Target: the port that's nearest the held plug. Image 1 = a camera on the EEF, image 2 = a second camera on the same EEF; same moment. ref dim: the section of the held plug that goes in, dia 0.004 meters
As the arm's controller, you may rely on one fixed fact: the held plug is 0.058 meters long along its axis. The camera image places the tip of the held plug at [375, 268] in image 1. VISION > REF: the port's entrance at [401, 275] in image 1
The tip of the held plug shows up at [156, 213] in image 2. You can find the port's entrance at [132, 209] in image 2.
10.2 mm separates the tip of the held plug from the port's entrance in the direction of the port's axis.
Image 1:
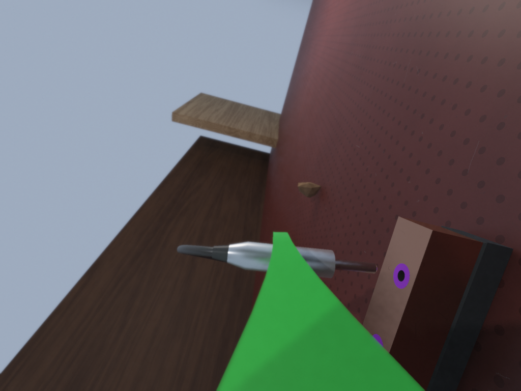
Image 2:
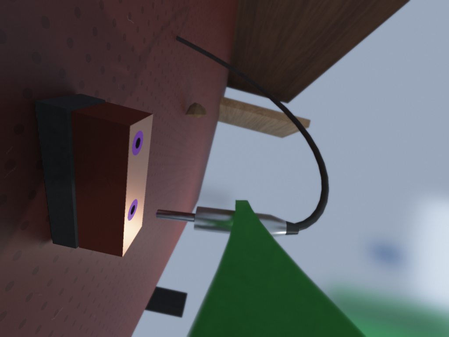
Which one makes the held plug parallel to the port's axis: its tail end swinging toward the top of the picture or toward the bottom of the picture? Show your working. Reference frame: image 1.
Tip at [375, 268]
50 mm back along its center line: [250, 255]
If it were straight, that would be at [253, 240]
The difference has a component of 16.1 px toward the bottom of the picture
At about 2.65 px/mm, that's 16.1 / 2.65 = 6.1 mm
Its tail end leans asin(6.1 / 50) = 7° that way, so its tip points toward the top of the picture
Answer: up
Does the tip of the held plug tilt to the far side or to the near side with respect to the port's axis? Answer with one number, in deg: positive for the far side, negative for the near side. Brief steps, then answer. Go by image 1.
If it were straight, the held plug would be seen about 60° from end-on
It's seen about 63° from end-on
Its tail end leans 63 - 60 = 3° to the far side, so its tip points to the near side
Answer: -3
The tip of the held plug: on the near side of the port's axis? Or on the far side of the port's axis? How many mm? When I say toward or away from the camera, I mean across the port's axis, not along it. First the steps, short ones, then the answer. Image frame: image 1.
Image 1: tip at [375, 268], port at [401, 275]
Image 2: tip at [156, 213], port at [132, 209]
Let g be the gap along the axis, d the offset away from image 1's camera, and s the offset downward in image 1
s ≈ -0.5 mm
In image 1 it looks 9.0 mm out along the axis: 0.82 g + 0.57 d = 9.0
In image 2 it looks -0.7 mm across the axis (down is positive): -0.86 d - 0.51 s = -0.7
Solving: g = 10.2 mm, d = 1.1 mm
Answer: far side, 1.1 mm
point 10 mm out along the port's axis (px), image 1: [377, 270]
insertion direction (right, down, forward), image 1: [0.97, 0.24, 0.07]
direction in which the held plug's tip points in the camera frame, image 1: [0.99, 0.11, 0.03]
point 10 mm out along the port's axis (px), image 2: [154, 214]
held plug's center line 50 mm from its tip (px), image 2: [265, 225]
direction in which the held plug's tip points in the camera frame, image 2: [-0.99, -0.11, -0.01]
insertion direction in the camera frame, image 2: [-0.97, -0.24, -0.05]
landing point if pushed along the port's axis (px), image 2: [134, 208]
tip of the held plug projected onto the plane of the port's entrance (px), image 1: [399, 274]
